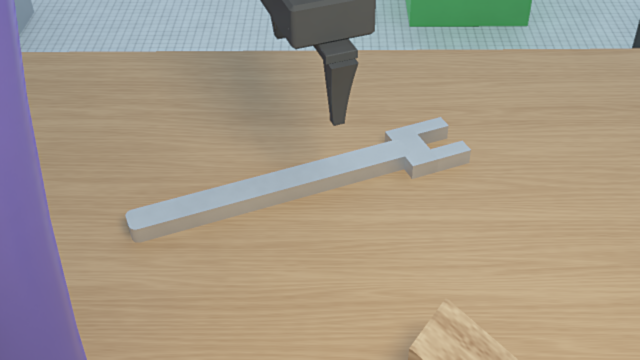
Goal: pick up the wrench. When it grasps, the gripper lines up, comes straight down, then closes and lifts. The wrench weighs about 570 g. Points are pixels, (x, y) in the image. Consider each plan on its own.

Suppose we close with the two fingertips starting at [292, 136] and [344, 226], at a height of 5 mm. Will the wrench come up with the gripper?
Yes.

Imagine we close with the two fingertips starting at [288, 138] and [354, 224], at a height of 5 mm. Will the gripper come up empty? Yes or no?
No

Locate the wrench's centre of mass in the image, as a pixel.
[316, 176]

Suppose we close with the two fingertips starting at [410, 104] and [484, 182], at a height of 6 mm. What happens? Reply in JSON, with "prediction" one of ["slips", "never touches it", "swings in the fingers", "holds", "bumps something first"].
{"prediction": "swings in the fingers"}

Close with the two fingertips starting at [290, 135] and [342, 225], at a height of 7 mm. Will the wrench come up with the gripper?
Yes.

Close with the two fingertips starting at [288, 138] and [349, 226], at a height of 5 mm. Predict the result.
It's held firmly, and lifts cleanly.

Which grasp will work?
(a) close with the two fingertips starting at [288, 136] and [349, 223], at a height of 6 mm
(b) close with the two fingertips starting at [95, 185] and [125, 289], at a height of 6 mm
(a)

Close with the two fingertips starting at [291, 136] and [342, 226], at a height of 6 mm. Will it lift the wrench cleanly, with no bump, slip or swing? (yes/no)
yes
